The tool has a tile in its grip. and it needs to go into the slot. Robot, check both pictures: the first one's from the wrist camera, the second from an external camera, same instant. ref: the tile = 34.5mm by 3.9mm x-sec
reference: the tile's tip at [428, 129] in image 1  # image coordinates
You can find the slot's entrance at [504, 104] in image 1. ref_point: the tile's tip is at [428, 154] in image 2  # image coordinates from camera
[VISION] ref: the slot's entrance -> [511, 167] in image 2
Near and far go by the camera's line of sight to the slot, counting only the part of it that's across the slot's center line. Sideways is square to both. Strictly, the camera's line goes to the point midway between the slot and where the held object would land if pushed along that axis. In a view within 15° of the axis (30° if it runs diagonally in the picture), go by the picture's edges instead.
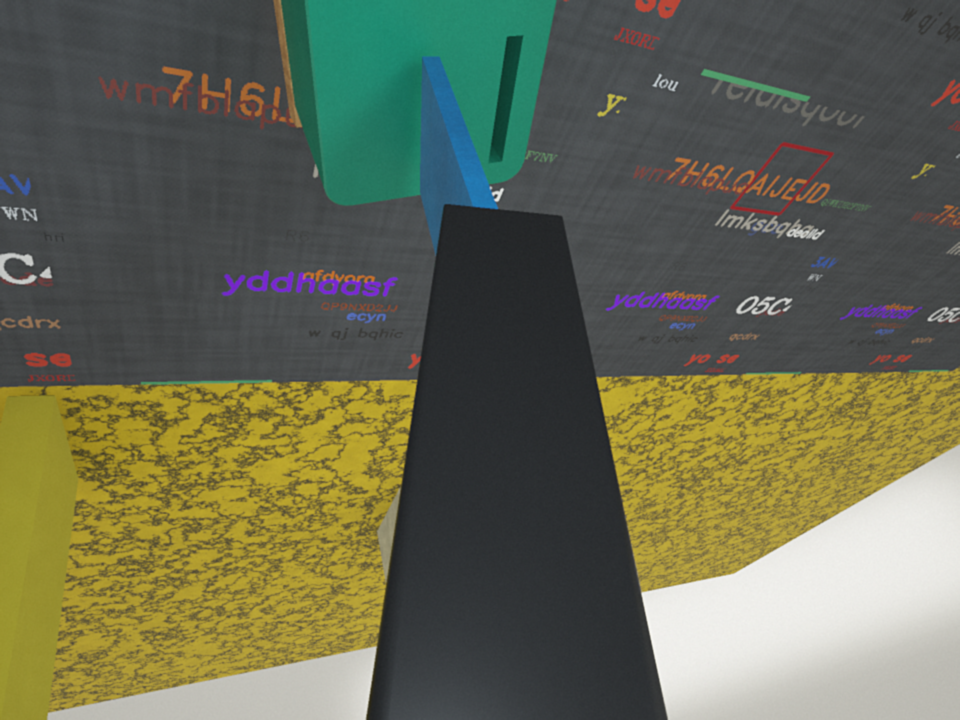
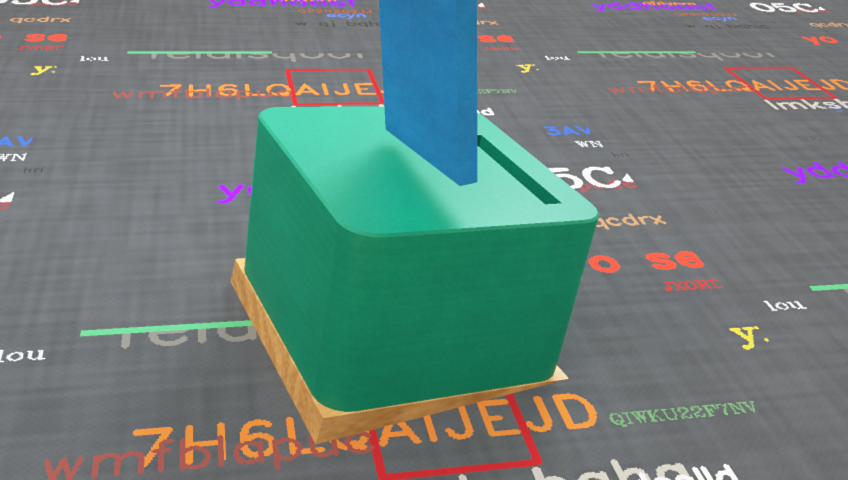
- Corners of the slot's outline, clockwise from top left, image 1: [506, 36], [523, 35], [502, 161], [488, 163]
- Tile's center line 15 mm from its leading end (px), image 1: [438, 162]
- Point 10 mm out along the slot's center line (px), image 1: [519, 127]
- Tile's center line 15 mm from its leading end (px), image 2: [426, 82]
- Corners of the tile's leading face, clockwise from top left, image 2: [385, 130], [402, 127], [477, 182], [459, 186]
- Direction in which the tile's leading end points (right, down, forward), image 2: [0.03, 0.89, 0.46]
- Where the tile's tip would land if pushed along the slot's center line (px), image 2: [424, 173]
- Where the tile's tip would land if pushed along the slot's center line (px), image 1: [423, 119]

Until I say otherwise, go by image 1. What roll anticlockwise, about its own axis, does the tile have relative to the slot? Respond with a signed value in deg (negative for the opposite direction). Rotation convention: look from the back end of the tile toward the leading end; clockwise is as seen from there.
0

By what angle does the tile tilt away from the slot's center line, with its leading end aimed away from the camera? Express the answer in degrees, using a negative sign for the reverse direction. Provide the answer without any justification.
10

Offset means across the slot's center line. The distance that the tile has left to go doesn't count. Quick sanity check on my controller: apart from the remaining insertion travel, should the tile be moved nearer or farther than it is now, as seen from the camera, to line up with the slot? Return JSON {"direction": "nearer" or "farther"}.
{"direction": "farther"}

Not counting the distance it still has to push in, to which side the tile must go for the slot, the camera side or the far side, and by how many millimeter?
To the far side, 11 mm.

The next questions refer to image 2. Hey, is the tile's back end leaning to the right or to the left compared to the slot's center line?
Left

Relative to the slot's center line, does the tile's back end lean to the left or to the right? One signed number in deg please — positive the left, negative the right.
11

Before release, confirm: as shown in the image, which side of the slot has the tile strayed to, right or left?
Left

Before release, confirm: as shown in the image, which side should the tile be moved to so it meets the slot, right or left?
Right
